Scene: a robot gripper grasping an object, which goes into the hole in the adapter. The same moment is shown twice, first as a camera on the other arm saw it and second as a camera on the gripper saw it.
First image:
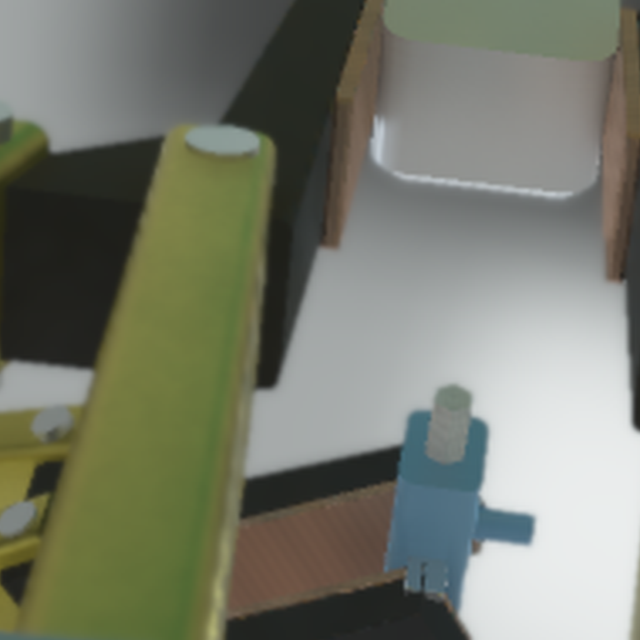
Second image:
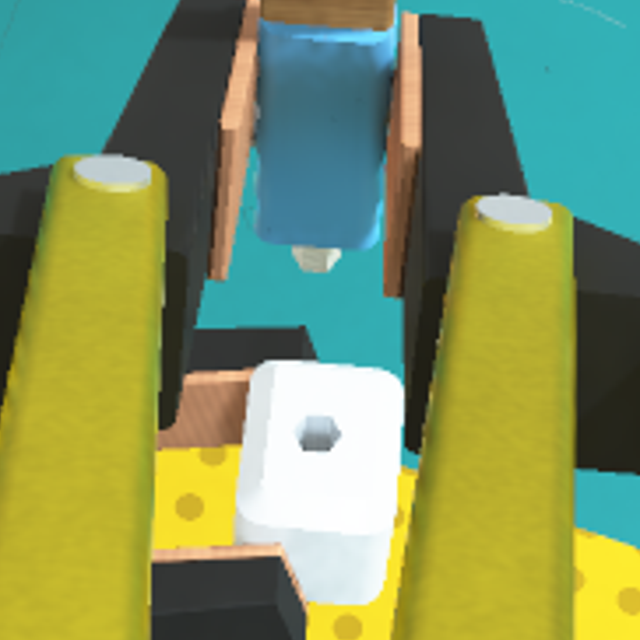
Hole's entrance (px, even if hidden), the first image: (481, 154)
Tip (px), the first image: (453, 397)
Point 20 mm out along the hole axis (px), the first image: (461, 325)
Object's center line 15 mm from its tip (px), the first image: (435, 510)
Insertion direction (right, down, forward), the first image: [0.12, -0.79, -0.60]
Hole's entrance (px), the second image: (317, 433)
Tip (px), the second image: (316, 255)
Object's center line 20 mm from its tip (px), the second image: (323, 108)
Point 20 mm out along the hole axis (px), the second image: (331, 309)
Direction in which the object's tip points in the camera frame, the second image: [-0.06, 0.63, 0.78]
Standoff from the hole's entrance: 27 mm
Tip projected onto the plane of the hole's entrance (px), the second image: (298, 430)
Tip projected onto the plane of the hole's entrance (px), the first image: (481, 167)
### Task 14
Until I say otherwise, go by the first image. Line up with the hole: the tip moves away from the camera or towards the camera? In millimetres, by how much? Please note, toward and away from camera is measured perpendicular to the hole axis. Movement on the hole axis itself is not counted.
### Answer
2 mm away
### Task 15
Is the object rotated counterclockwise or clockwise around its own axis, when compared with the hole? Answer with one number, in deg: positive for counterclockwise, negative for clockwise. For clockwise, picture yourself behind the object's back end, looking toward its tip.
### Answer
0.3
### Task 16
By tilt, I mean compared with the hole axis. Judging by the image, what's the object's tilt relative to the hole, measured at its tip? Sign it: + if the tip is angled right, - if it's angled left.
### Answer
1.7°
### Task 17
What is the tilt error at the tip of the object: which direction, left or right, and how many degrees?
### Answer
Right, 1.7°
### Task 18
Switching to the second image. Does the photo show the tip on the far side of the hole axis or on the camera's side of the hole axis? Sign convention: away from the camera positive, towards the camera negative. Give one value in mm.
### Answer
0
